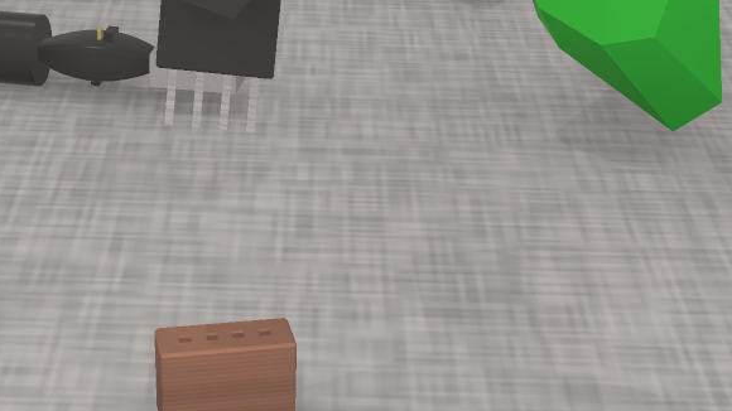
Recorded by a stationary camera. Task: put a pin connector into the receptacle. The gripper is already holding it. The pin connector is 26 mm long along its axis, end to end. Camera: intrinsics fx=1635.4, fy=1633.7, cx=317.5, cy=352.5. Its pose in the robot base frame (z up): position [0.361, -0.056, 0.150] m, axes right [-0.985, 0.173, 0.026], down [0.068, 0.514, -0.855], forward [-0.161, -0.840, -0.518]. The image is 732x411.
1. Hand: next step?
Tilt the pin connector's upper end 6 degrees left and 20 degrees closer to the camera, pivoting on its tip. Turn it 8 degrees counterclockwise, as seen from its upper end. Move the pin connector 1.9 mm right and 12.0 mm closer to the camera. Then push it straight in.
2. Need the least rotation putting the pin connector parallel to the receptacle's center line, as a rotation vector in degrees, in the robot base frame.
[-19, 8, 0]
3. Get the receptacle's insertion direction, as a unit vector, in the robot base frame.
[0.00, 0.00, -1.00]
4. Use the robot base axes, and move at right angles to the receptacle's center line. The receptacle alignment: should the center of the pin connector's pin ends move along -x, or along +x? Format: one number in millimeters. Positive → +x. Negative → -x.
-0.5
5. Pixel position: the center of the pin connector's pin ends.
(209, 128)
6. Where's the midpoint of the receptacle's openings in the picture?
(225, 335)
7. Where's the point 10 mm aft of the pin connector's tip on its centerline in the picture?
(216, 50)
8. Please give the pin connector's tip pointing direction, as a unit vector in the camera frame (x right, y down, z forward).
[-0.10, 0.98, 0.19]
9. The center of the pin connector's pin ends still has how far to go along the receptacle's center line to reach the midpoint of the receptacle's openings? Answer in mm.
24.0 mm
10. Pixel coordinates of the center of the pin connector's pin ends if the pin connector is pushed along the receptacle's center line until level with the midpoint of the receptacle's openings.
(210, 290)
